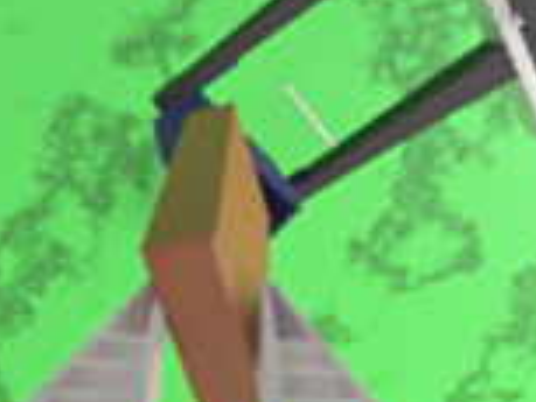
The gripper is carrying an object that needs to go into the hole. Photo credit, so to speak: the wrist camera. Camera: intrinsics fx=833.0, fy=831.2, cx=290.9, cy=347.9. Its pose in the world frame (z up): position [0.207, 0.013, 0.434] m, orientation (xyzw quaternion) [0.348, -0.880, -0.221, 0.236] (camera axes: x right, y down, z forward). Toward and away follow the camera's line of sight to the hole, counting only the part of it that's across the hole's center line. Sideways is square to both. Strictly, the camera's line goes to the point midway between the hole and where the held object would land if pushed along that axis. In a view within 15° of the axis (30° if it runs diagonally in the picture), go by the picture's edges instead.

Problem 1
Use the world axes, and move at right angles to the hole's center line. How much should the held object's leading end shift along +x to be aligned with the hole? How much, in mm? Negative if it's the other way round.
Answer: -7.0
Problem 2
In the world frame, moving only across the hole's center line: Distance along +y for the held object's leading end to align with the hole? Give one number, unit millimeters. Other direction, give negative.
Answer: 3.8
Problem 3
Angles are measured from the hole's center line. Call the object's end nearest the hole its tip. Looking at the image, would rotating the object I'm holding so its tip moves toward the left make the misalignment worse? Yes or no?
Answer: No
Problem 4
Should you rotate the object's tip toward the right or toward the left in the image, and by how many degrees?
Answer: Toward the left, 8°
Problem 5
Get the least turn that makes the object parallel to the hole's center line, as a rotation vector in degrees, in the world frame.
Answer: [5, -9, -1]
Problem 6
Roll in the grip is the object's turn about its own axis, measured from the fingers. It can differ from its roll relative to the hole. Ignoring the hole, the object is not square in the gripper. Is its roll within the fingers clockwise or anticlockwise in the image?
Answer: Anticlockwise
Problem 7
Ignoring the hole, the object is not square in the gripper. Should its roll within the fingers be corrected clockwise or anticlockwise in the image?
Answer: Clockwise
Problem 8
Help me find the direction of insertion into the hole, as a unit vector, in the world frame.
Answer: [-0.10, 0.01, -1.00]
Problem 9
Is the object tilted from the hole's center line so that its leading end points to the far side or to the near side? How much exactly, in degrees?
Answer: far side, 6°
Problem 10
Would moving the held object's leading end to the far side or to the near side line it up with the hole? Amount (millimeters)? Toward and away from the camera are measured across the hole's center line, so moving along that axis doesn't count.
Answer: far side, 7.9 mm
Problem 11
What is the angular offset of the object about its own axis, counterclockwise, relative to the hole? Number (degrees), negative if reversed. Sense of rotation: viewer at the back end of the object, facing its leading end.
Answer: -29
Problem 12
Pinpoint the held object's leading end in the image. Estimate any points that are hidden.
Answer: (229, 166)
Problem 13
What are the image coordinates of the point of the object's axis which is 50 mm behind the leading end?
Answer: (223, 219)
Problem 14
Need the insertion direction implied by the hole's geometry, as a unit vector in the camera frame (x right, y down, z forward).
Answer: [-0.21, -0.49, 0.85]
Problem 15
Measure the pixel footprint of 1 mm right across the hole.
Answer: 3.2
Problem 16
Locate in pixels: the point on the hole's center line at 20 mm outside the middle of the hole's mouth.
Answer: (245, 209)
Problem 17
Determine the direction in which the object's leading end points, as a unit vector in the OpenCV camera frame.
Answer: [-0.03, -0.46, 0.89]
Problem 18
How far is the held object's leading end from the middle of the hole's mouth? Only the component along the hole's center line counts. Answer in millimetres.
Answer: Hard to tell from this far: about 0 to 20 mm. A closer look would settle it.
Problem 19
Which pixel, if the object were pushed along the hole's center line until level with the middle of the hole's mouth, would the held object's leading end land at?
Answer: (228, 163)
